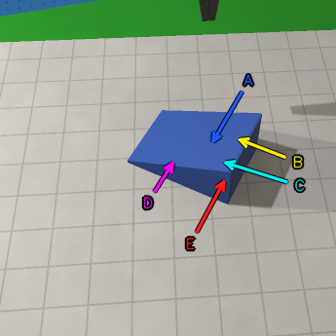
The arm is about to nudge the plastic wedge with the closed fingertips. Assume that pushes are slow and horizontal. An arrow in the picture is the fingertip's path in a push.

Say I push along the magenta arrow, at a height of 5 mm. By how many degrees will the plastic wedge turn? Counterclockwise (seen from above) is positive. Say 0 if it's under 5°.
-15
